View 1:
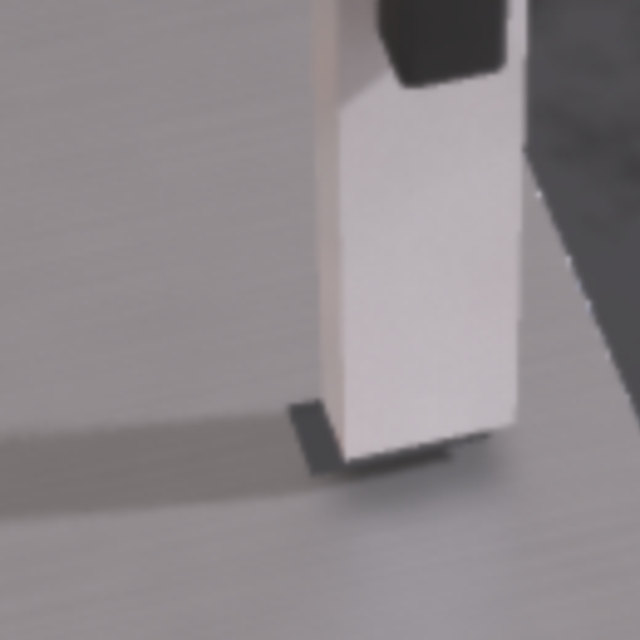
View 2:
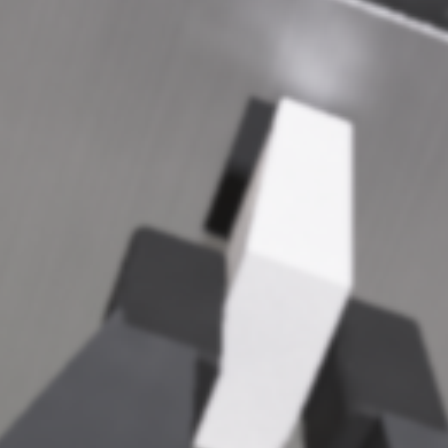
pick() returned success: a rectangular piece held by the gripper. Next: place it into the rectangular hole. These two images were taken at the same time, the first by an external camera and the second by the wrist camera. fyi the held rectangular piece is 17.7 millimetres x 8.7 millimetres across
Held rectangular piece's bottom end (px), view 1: x=418, y=411
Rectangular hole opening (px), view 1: x=387, y=422
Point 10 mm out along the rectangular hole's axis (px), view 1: x=388, y=354
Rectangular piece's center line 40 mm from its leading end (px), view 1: x=418, y=104
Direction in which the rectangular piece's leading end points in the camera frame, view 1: [0.02, 0.59, 0.80]
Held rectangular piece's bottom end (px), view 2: x=291, y=178
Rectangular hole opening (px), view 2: x=261, y=178
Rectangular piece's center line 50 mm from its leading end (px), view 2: x=271, y=302
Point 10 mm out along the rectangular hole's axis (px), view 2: x=260, y=198
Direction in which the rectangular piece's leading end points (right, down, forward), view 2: [0.05, -0.36, 0.93]
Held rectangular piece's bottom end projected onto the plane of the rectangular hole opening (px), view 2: x=290, y=170
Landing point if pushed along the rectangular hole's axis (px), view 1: x=417, y=440
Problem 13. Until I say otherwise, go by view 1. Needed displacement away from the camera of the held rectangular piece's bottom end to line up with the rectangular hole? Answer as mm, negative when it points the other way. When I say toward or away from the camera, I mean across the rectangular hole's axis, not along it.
2.4
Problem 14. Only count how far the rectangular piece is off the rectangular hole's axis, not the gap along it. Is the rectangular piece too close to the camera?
Yes.
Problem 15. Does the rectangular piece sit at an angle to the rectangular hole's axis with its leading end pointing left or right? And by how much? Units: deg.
Right, 0.8 degrees
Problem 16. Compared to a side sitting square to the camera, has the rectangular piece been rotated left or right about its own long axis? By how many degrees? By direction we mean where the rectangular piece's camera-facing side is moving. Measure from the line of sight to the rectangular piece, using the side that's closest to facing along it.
Right, 16.2 degrees
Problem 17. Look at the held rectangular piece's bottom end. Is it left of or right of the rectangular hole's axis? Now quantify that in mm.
Right, 3.1 mm
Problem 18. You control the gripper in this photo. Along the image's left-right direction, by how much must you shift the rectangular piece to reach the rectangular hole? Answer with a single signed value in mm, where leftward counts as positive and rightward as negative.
+3.1 mm
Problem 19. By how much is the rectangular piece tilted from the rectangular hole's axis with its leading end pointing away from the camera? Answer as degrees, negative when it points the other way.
-2.5
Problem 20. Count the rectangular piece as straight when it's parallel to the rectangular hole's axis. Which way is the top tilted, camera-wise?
Away from the camera.
